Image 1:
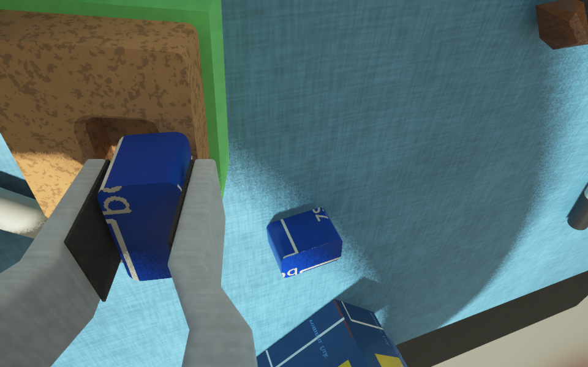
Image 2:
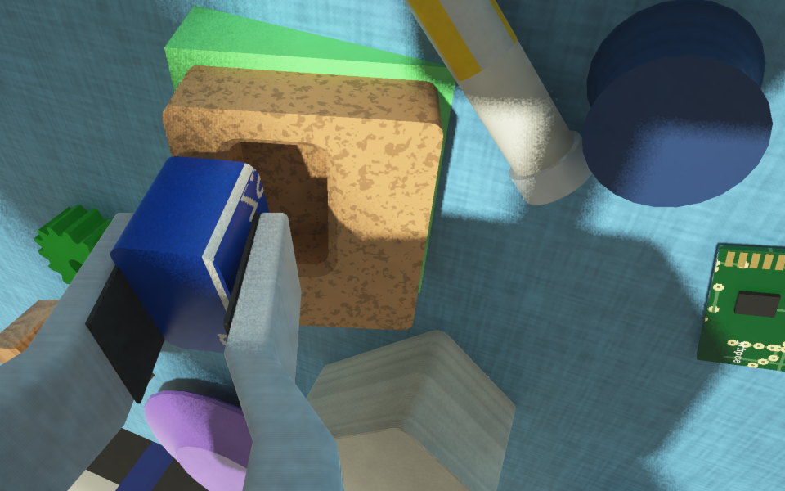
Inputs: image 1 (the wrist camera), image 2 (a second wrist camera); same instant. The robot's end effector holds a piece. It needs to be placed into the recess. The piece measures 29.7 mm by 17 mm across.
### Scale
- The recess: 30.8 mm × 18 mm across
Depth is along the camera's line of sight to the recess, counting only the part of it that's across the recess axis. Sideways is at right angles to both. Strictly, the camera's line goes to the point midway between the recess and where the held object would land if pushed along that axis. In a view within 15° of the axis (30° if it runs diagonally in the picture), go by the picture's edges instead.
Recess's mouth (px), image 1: (130, 170)
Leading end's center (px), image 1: (164, 181)
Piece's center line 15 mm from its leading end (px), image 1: (156, 220)
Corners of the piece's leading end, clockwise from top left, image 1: (115, 135), (186, 130), (204, 219), (144, 225)
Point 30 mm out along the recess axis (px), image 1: (88, 264)
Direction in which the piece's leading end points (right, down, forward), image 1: [-0.13, -0.61, 0.78]
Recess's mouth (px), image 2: (280, 216)
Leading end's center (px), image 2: (228, 218)
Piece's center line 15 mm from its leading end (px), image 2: (200, 282)
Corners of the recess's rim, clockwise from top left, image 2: (222, 146), (326, 153), (327, 271), (243, 267)
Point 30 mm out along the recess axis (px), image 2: (252, 342)
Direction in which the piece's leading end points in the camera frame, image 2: [0.13, -0.76, 0.64]
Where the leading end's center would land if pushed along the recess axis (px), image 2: (231, 209)
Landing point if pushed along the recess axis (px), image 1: (166, 174)
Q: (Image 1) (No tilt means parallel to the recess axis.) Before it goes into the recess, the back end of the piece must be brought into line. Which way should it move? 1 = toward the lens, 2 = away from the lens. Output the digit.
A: 2
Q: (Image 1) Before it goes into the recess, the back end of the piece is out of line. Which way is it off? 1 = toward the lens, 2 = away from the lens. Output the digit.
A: 1
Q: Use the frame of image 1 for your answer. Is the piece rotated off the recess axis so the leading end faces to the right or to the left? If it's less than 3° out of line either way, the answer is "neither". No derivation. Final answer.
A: Left
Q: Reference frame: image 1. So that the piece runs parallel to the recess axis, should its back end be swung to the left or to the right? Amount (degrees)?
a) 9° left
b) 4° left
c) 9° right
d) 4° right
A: b
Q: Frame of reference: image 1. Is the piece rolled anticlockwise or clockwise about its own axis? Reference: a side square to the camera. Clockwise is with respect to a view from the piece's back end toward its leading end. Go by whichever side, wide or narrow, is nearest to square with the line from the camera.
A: Anticlockwise
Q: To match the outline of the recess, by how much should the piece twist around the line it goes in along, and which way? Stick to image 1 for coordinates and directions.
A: Clockwise, 4°.
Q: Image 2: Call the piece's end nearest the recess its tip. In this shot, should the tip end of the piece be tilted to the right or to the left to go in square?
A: It should be tilted to the left.
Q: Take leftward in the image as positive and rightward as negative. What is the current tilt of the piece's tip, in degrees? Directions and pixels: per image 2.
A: -5°
